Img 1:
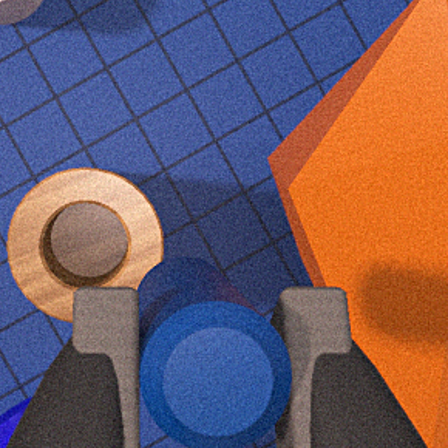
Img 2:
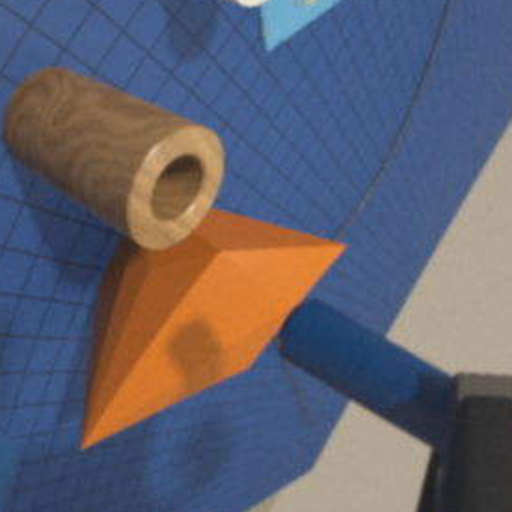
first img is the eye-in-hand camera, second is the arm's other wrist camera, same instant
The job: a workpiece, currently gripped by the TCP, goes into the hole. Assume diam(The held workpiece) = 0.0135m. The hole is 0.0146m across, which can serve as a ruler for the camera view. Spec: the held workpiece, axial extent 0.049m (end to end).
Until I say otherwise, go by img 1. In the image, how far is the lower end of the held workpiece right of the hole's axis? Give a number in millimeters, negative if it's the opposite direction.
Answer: 14.7

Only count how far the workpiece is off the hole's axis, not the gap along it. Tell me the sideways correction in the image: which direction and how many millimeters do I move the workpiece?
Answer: Left, 14.7 mm

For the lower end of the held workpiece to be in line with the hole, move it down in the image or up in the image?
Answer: Up

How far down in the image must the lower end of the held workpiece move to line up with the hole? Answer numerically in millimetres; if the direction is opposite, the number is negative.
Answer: -5.5
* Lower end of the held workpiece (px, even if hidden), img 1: x=183, y=304
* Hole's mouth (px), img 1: x=85, y=246
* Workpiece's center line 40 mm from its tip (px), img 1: x=208, y=360
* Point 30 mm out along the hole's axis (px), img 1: x=76, y=262
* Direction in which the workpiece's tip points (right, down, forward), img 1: [0.00, -0.03, 1.00]
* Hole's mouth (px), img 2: x=179, y=189
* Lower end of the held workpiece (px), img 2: x=292, y=323
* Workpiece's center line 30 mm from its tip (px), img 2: x=425, y=402
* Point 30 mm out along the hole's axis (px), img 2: x=295, y=254
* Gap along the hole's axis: 32.1 mm
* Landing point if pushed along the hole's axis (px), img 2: x=177, y=252
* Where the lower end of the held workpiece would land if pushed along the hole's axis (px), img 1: x=171, y=278

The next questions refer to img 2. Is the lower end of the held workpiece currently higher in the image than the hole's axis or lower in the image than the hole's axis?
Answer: Lower
